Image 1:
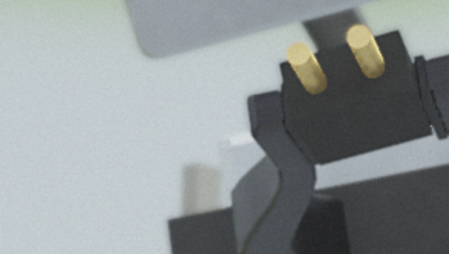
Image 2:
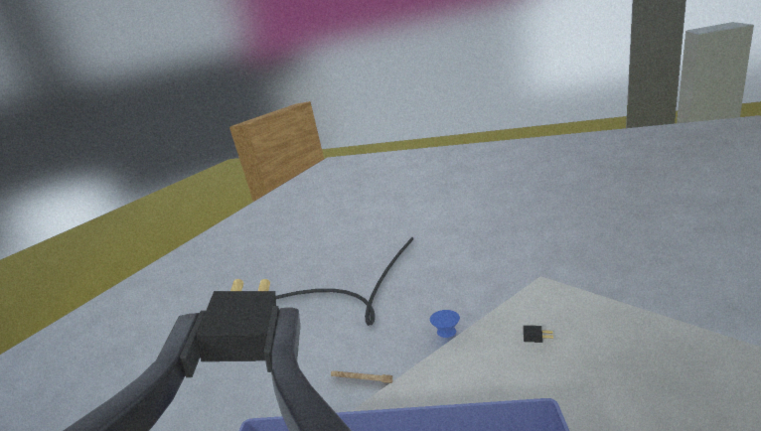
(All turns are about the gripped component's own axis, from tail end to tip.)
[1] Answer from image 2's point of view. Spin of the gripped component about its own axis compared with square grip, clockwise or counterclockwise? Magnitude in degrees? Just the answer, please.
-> Clockwise, 4 degrees
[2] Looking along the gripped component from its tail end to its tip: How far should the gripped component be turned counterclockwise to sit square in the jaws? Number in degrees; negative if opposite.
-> 4
